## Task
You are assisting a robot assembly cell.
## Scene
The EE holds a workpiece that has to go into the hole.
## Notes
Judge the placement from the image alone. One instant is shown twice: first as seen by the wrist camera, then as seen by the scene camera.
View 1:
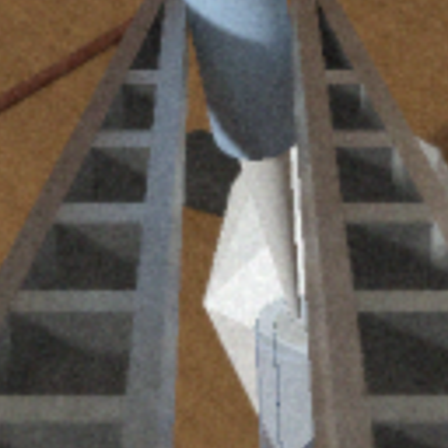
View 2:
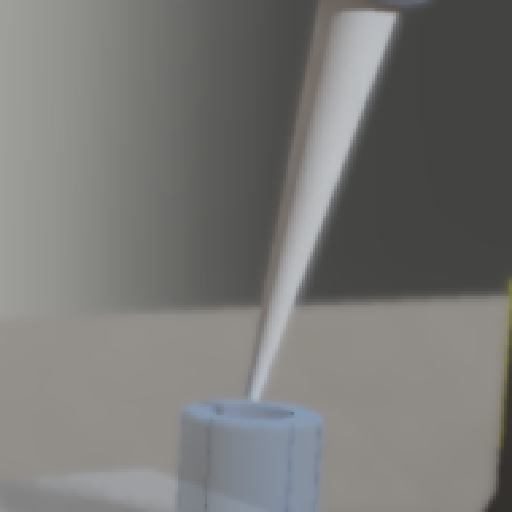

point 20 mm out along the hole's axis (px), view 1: [296, 194]
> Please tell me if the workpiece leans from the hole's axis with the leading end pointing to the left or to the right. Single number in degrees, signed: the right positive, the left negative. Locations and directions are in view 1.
5
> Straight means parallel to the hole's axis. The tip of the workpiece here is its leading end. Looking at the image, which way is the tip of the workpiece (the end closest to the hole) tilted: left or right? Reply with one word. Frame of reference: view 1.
right
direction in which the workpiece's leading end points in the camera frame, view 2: [-0.23, 0.91, 0.35]
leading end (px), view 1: [296, 315]
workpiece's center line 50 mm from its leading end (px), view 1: [241, 28]
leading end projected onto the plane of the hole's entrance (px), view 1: [296, 324]
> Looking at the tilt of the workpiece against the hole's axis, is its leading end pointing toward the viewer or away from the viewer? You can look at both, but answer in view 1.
away
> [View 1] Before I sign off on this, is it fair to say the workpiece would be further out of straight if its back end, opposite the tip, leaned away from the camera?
No
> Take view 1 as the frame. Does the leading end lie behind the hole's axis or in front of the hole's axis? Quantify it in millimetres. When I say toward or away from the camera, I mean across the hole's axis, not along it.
0.0 mm
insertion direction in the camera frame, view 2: [-0.04, 0.97, 0.23]
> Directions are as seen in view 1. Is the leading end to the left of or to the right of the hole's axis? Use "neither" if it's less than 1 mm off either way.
neither
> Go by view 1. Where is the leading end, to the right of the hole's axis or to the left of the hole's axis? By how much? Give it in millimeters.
left, 0.6 mm
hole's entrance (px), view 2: [251, 411]
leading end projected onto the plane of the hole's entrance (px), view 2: [250, 413]
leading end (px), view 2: [251, 396]
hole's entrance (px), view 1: [301, 324]
